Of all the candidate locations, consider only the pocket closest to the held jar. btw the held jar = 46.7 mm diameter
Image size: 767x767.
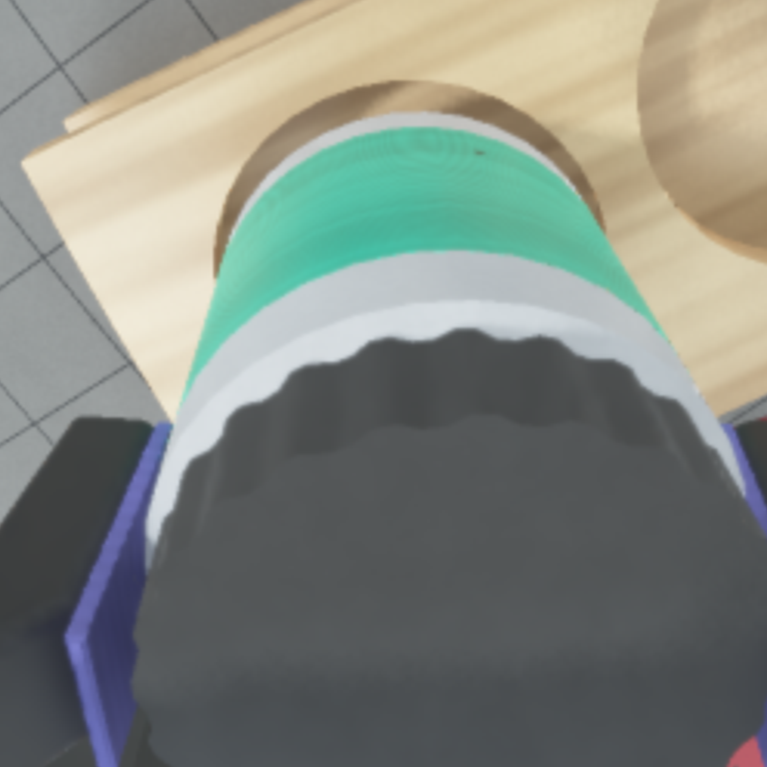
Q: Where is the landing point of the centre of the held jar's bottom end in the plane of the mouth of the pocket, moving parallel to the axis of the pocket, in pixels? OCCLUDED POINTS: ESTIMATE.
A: [414, 286]
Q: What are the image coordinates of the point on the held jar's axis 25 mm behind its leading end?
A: [426, 389]
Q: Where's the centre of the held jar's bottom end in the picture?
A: [414, 294]
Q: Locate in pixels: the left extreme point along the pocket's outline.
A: [213, 276]
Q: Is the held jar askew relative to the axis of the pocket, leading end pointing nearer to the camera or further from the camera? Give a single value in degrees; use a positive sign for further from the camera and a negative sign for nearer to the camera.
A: 1
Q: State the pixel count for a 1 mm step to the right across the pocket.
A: 8.2
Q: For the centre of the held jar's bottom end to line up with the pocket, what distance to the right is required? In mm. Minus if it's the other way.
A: -0.3
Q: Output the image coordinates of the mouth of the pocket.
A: [411, 273]
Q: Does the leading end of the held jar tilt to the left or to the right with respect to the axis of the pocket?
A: left
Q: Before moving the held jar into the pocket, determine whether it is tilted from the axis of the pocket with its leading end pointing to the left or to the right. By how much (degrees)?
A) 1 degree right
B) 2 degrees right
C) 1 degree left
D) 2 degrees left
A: D
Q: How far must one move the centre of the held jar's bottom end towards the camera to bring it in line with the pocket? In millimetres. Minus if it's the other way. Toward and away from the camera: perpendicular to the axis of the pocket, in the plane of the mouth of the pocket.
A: 1.7
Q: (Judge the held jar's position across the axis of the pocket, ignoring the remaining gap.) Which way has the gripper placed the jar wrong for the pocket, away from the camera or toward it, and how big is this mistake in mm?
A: Away from the camera, 1.7 mm.
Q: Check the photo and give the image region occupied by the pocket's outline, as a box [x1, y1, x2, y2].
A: [214, 80, 608, 442]
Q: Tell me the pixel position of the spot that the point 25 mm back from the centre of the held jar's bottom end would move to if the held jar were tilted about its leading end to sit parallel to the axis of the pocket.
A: [417, 394]
